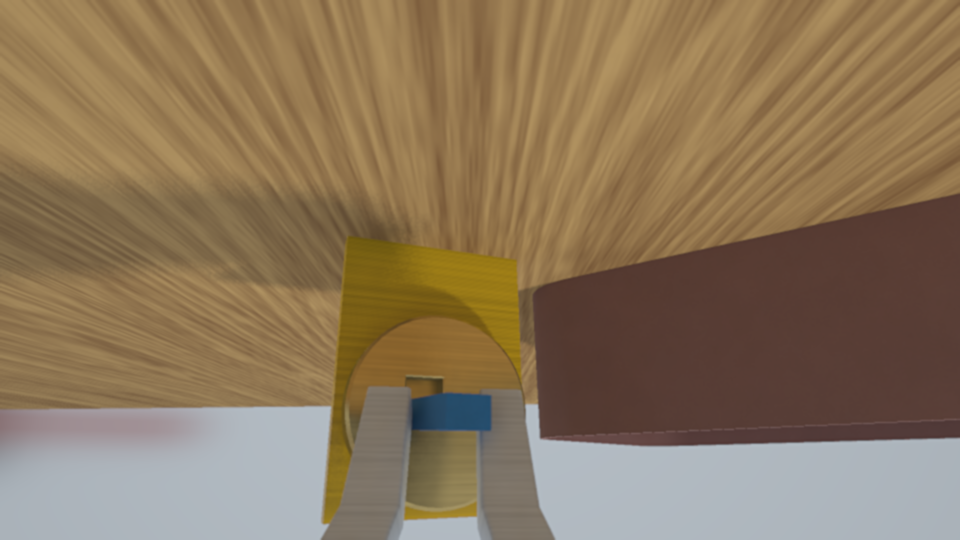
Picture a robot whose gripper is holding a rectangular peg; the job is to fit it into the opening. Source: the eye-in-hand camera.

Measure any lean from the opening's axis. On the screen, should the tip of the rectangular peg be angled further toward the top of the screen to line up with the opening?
No
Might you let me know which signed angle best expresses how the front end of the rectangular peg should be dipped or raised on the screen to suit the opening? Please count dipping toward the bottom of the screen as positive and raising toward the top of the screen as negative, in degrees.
+3.9°
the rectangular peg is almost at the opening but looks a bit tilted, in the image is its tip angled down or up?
its tip is angled up.
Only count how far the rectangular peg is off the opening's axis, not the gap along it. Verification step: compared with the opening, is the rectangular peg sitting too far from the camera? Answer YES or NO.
NO
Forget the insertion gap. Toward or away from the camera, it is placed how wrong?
Too much toward the camera
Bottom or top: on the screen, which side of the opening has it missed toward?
bottom
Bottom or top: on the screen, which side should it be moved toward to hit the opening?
top
